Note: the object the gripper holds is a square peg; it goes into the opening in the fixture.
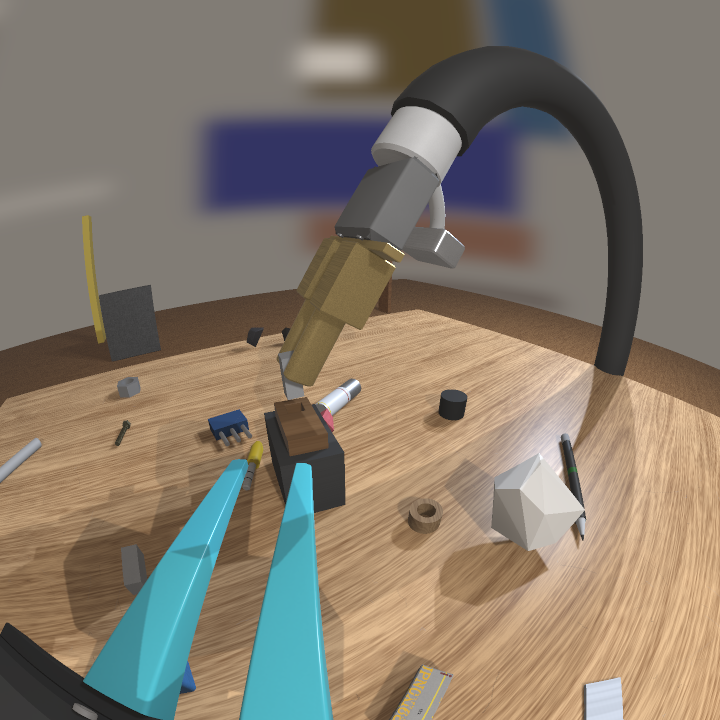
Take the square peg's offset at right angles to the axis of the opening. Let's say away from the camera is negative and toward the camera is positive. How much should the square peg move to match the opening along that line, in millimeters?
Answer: +4 mm
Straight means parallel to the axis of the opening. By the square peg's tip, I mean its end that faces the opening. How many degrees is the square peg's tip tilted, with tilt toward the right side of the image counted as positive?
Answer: 3°
